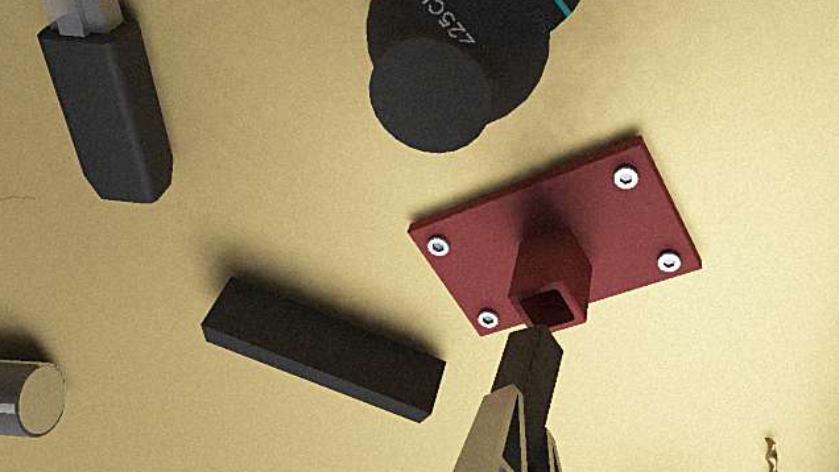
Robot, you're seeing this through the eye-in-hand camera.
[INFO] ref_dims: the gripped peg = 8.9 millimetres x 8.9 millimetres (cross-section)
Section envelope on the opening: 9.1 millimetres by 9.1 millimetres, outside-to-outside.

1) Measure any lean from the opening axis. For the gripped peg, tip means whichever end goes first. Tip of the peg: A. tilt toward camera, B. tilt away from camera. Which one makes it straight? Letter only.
B
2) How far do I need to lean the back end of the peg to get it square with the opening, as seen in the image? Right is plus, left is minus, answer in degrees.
4°
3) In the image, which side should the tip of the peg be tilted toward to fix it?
Left
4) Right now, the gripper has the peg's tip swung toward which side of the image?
Right
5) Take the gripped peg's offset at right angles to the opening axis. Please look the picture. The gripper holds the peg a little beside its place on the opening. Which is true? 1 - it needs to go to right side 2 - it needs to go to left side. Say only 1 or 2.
1
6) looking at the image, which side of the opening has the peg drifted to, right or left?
left
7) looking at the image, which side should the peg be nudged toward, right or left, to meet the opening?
right
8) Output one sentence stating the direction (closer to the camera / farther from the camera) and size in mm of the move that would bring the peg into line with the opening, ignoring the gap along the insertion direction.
Move it 3 mm closer to the camera.
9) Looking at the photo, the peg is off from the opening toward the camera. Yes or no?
No
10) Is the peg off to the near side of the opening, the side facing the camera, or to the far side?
far
